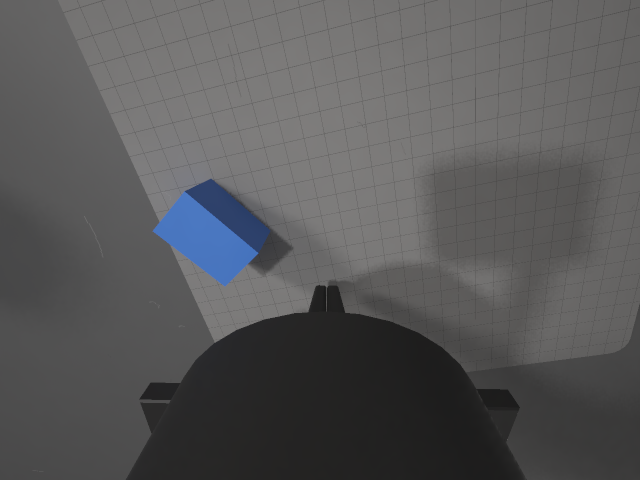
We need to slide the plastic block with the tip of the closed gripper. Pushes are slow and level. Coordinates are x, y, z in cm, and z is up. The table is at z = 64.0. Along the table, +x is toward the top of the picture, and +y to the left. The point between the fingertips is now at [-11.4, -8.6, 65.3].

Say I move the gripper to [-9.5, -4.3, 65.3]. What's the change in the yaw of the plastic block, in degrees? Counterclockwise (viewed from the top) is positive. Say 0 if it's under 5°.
-15
